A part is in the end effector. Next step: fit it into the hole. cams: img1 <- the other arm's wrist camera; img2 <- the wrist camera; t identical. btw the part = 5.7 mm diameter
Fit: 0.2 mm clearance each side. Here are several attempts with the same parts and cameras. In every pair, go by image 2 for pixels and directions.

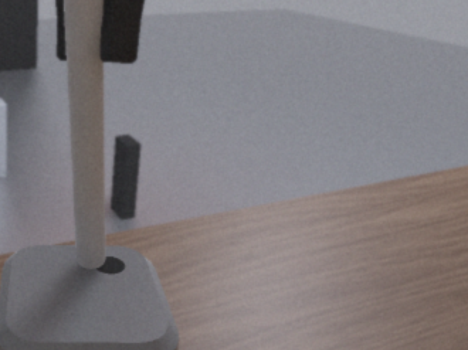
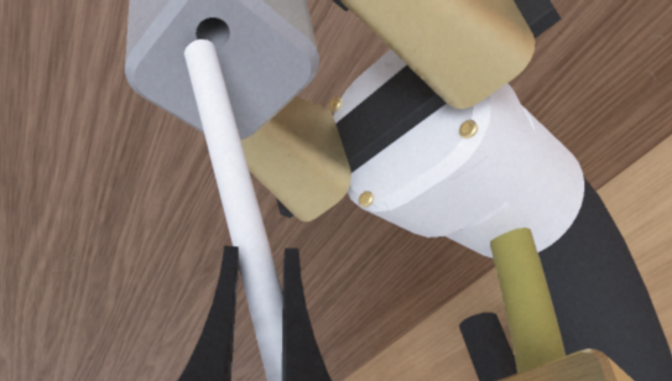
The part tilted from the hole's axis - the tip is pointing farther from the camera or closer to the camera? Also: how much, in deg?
closer, 14°

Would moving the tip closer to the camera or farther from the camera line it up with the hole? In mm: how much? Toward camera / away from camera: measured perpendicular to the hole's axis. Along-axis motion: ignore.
closer, 2.3 mm

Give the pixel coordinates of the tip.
(199, 48)

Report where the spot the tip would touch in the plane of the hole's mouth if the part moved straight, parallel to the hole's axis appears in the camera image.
(198, 45)

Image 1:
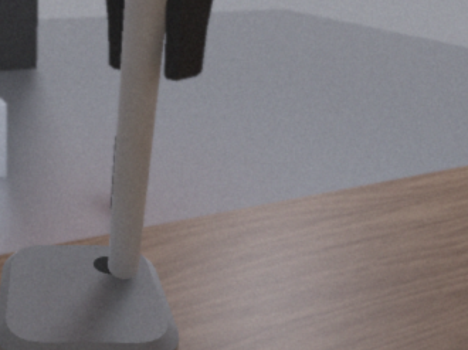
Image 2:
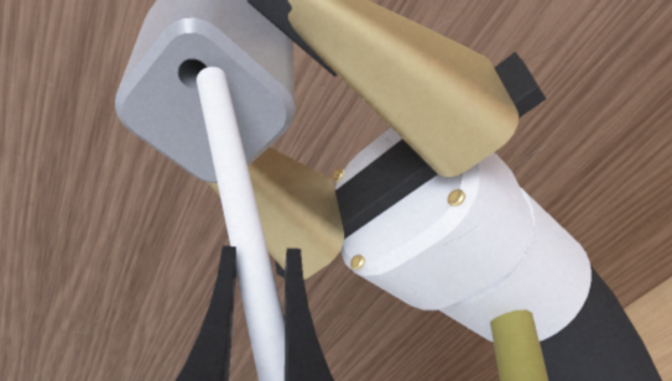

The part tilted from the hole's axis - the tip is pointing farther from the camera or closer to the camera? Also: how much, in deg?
closer, 11°

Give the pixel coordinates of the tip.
(210, 76)

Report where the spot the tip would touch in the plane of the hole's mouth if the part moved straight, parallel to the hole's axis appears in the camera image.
(211, 74)

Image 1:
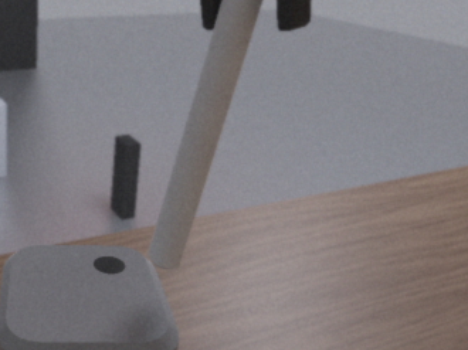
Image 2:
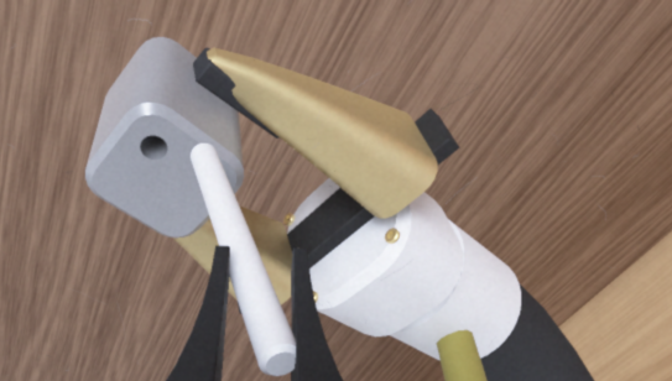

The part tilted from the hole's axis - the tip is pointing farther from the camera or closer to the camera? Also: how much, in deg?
farther, 8°

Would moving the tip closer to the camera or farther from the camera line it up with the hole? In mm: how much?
farther, 2.8 mm

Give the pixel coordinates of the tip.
(203, 154)

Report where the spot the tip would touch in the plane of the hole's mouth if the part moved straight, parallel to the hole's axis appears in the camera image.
(203, 141)
